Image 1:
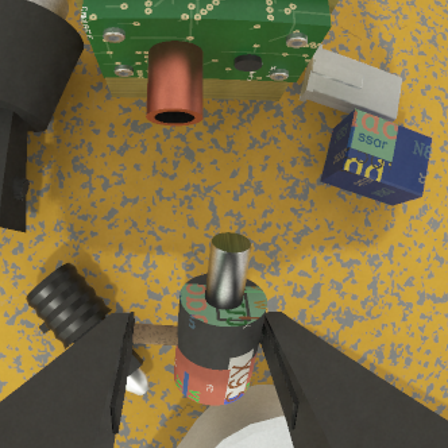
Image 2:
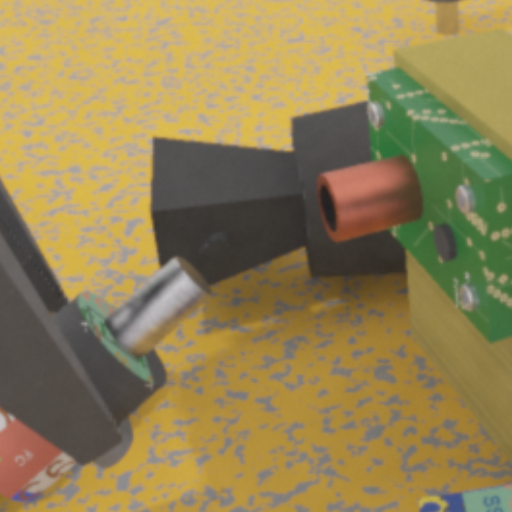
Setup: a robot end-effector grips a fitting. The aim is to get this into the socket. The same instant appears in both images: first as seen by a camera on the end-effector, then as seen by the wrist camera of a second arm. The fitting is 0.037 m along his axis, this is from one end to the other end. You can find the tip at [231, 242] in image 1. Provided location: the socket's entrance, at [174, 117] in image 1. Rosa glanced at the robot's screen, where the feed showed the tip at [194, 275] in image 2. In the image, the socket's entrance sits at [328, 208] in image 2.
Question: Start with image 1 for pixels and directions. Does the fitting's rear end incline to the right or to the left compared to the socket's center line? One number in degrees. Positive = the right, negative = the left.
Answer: -4

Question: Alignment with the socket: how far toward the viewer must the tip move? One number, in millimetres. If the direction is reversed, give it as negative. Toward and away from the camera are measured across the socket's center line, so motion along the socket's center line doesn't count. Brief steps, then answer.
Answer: Image 1: tip at [231, 242], socket at [174, 117]
Image 2: tip at [194, 275], socket at [328, 208]
Let g be the gap along the axis, d the offset away from image 1's camera, and s the offset to the right in image 1
s ≈ 11.2 mm
In image 1 it looks 22.8 mm out along the axis: 0.95 g + 0.31 d - 0.02 s = 22.8
In image 2 it looks 4.7 mm across the axis (down is positive): 0.89 d + 0.45 s = 4.7
Solving: g = 24.4 mm, d = -0.4 mm
Answer: -0.4

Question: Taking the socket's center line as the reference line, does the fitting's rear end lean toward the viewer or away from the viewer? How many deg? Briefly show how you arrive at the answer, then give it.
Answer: If it were straight, the fitting would be seen about 88° from end-on
It's seen about 121° from end-on
Its rear end leans 121 - 88 = 33° away from the viewer, so its tip points toward the viewer
Answer: 33° away

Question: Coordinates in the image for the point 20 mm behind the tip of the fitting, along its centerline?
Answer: [220, 322]

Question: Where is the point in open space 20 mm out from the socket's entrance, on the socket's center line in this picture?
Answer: [172, 218]

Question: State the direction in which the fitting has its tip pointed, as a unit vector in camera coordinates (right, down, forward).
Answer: [0.05, -0.92, -0.39]

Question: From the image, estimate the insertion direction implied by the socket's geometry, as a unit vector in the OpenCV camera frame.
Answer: [0.02, -0.98, 0.18]

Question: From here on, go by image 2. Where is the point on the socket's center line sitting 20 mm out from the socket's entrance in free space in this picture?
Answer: [205, 239]

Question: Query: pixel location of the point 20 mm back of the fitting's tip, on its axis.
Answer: [87, 370]

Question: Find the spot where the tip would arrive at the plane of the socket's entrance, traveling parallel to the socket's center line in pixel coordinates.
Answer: [352, 233]

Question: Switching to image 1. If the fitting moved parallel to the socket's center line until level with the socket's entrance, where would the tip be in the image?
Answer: [231, 117]

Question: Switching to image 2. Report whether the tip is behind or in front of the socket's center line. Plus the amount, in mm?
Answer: 10.1 mm in front

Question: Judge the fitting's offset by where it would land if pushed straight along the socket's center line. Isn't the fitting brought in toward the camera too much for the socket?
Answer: Yes
